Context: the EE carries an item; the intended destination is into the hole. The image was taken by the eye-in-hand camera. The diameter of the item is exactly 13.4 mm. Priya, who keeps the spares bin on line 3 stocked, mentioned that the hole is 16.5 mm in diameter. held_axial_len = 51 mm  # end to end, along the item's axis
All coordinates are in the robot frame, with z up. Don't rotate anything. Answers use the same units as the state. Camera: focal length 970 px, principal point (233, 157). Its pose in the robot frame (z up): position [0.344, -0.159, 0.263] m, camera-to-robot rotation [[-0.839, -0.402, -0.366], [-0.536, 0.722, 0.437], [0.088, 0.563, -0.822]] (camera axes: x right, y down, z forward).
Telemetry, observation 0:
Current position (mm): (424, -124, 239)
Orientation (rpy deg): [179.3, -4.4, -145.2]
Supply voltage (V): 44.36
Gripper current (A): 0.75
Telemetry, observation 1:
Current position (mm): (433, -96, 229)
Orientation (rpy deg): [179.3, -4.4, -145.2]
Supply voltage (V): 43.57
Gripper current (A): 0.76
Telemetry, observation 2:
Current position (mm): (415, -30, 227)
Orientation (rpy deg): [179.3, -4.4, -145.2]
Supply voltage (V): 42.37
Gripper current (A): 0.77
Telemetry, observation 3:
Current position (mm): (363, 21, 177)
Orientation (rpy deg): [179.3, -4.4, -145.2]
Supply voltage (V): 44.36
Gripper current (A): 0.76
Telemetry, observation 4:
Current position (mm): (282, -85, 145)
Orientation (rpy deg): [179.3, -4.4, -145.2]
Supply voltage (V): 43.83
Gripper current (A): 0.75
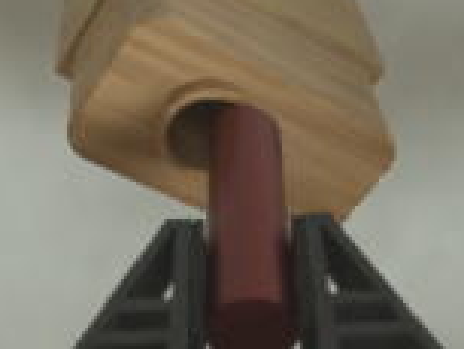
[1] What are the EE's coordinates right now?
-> (282, -85, 145)

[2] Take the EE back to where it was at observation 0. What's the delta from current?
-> (142, -39, 94)

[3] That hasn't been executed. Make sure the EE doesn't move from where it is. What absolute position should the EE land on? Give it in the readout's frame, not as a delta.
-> (282, -85, 145)

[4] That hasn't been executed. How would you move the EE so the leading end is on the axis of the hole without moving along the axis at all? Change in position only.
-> (4, 5, 0)
